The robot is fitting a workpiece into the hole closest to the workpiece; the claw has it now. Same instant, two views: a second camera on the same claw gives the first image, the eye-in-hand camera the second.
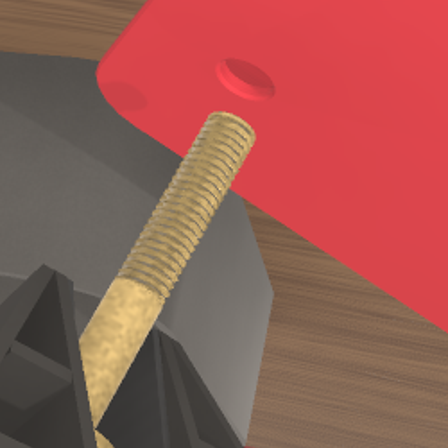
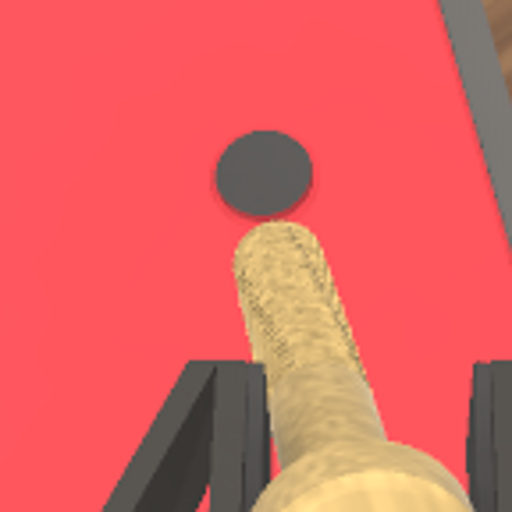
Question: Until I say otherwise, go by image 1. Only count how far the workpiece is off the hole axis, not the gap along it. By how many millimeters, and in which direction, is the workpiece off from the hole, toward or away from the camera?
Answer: 2.7 mm toward the camera
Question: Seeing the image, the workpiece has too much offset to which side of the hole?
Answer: The right
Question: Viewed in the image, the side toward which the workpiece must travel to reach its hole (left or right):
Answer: Left
